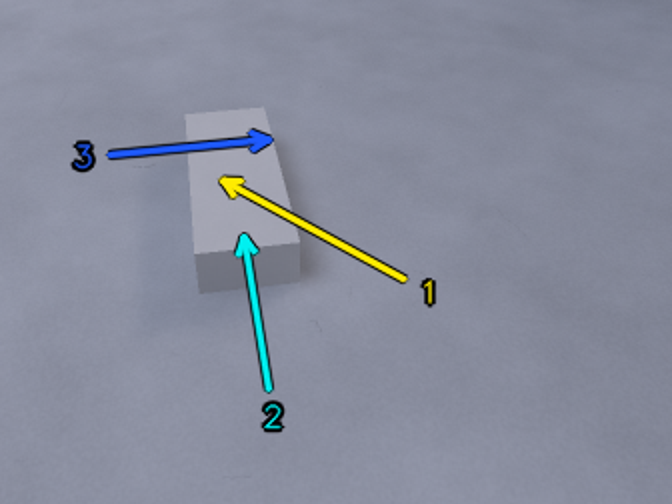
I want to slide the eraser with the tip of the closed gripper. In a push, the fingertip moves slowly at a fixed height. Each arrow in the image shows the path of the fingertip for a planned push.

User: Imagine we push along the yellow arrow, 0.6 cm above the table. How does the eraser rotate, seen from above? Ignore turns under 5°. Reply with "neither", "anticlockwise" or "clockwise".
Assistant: clockwise
